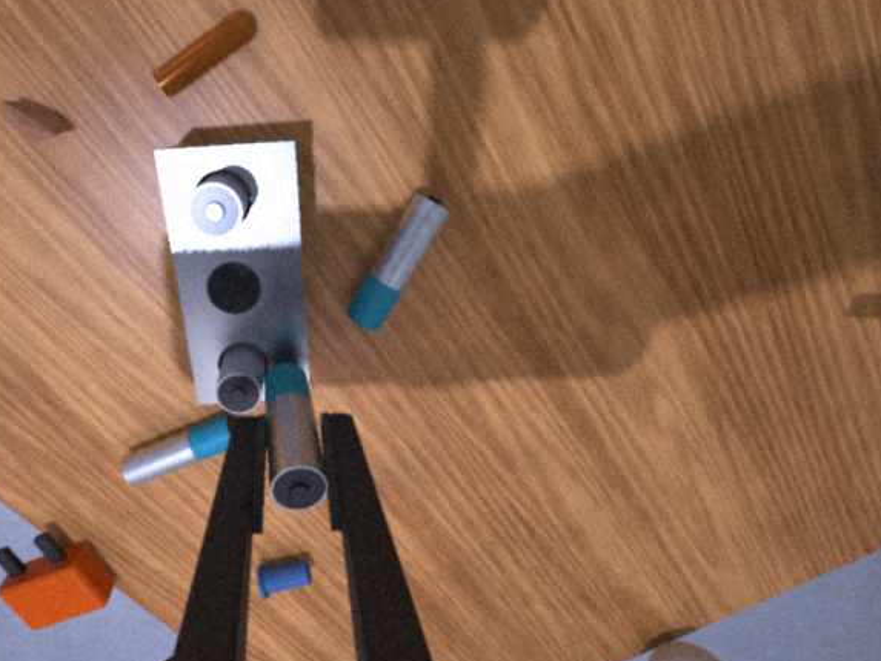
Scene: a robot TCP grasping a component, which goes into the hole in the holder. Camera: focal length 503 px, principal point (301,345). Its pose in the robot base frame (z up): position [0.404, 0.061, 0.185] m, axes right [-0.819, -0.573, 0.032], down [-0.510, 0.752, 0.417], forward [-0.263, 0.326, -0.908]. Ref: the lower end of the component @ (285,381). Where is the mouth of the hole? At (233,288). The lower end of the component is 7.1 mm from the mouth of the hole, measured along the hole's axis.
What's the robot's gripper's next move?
Tilt the component's back end 4° to the left and 2° nearer to the camera, pivoting on its tip. Shift the component 20 mm to the left and 27 mm nearer to the camera. Then guide it straight in.

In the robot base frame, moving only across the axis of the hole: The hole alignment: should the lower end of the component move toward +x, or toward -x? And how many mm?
+x, 30 mm

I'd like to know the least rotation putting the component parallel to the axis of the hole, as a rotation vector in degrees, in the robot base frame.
[0, 4, 0]

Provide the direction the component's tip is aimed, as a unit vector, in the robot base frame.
[0.08, 0.00, -1.00]

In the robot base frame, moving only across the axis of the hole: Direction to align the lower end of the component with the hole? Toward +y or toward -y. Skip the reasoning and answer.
-y

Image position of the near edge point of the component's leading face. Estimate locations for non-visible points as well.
(288,362)

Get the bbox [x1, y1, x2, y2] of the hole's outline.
[206, 262, 261, 314]

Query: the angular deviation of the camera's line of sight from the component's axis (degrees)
31°

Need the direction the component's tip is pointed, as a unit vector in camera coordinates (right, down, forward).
[-0.09, -0.46, 0.88]

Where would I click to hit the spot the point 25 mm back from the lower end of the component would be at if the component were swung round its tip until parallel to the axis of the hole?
(286,423)

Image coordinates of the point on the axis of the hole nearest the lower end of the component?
(231,296)
